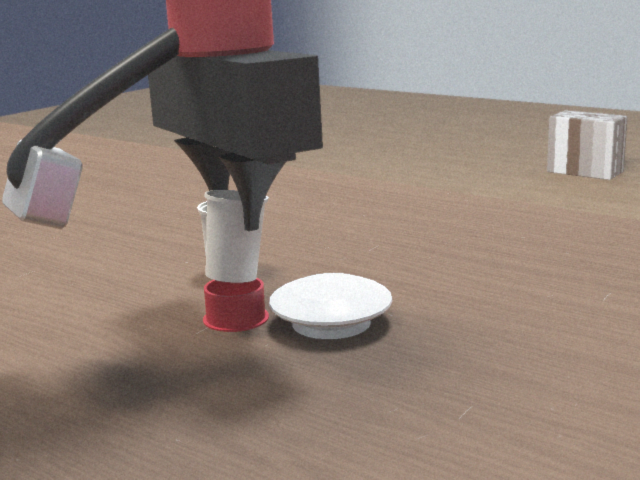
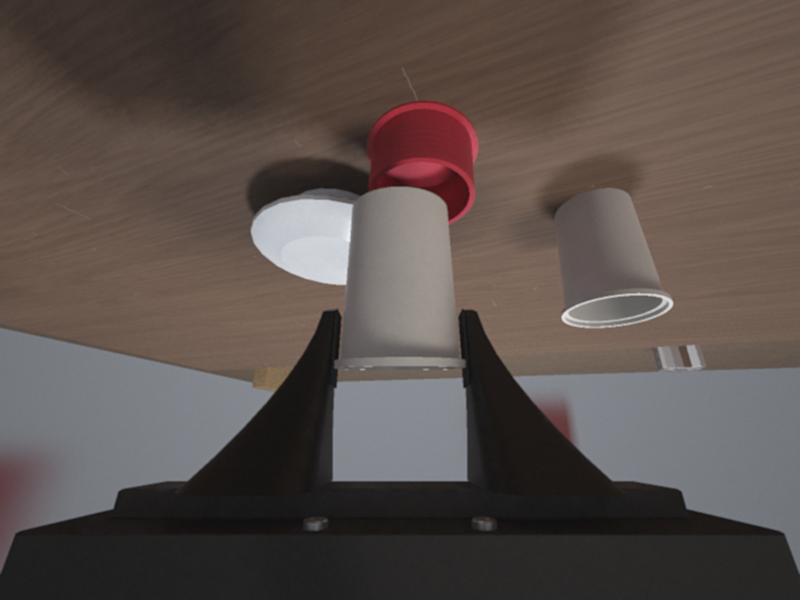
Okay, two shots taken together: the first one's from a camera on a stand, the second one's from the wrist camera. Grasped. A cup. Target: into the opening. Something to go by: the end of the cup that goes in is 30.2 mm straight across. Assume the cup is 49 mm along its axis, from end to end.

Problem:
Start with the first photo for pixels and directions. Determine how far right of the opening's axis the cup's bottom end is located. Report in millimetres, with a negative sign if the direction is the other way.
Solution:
-1.2
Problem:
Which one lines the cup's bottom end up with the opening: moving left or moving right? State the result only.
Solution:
Right
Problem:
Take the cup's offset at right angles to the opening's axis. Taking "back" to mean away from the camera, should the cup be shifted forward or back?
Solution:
back
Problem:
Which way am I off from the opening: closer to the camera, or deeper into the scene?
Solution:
Closer to the camera.
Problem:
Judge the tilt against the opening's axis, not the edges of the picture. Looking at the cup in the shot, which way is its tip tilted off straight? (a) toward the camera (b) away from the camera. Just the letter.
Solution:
a
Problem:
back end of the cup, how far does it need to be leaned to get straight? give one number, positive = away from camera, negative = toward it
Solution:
-6°
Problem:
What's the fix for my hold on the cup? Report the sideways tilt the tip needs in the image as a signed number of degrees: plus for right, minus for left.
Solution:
8°
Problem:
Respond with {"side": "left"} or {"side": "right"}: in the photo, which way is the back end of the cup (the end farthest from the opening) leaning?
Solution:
{"side": "right"}
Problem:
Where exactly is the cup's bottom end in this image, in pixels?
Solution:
[231, 275]
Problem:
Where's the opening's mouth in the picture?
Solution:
[233, 285]
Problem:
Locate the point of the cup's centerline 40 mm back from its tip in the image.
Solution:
[235, 209]
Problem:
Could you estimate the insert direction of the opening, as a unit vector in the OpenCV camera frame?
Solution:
[0.04, 0.95, 0.31]
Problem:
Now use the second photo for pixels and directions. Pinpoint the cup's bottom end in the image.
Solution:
[399, 213]
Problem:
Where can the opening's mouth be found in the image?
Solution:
[421, 198]
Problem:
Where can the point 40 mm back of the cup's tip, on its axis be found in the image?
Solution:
[399, 337]
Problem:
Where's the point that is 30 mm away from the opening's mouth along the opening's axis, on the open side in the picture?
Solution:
[419, 277]
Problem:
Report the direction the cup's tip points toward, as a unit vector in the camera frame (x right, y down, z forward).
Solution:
[0.00, -0.97, 0.23]
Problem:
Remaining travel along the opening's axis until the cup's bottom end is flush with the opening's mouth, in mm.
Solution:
9.5 mm
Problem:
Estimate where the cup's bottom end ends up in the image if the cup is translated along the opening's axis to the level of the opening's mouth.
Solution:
[400, 189]
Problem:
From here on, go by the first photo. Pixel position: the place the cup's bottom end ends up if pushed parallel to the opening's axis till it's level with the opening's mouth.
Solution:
[232, 290]
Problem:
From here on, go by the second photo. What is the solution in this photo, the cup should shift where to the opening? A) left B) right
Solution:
B
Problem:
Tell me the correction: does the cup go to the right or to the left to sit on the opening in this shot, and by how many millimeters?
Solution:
To the right, 7.0 millimeters
